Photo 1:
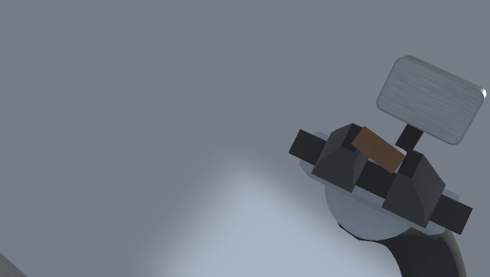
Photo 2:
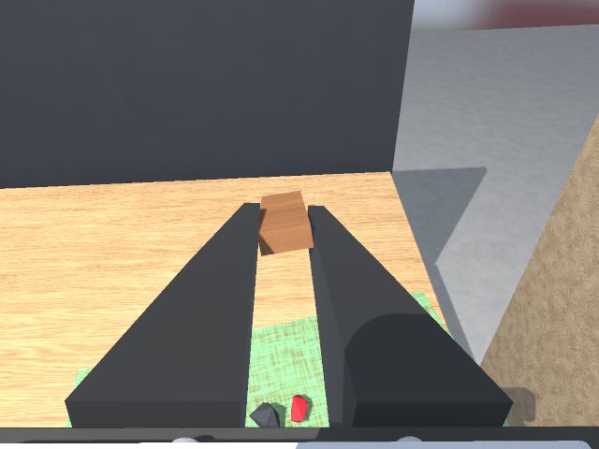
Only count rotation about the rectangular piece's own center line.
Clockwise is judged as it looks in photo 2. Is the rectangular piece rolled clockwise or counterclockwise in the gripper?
counterclockwise

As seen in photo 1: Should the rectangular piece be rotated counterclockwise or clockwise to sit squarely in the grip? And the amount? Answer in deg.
counterclockwise, 12°
